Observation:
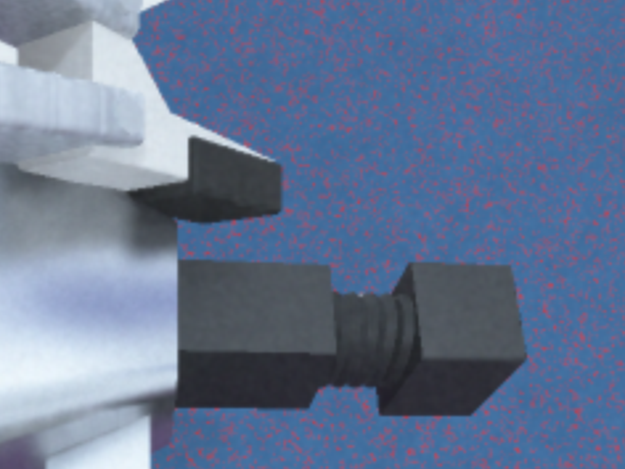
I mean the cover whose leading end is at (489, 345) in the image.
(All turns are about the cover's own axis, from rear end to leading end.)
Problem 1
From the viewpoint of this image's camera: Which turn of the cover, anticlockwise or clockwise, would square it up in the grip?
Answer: Clockwise

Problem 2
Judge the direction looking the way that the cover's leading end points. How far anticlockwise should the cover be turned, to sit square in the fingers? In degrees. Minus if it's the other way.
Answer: -23.3

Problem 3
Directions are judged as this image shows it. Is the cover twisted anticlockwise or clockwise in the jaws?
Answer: Anticlockwise

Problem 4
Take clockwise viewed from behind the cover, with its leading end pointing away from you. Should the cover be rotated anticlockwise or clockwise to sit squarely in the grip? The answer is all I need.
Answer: Clockwise
